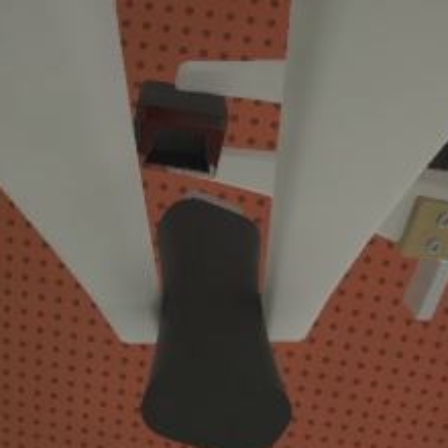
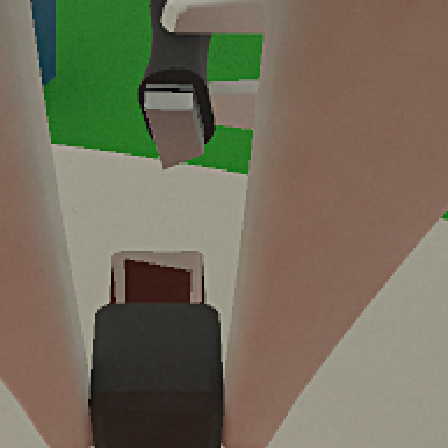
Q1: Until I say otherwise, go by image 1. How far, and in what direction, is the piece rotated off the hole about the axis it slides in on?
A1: 13 degrees clockwise
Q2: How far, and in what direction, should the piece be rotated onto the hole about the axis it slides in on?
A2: 13 degrees counterclockwise
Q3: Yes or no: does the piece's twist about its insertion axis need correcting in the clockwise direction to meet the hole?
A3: No
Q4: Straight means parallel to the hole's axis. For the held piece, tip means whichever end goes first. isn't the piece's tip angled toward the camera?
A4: no
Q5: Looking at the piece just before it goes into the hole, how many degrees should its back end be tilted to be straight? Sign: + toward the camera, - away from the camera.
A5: -2°
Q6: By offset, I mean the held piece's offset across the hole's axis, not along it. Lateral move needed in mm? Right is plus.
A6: -4.3 mm
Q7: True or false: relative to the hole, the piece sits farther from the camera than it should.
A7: False
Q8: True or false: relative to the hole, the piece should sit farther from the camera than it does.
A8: True
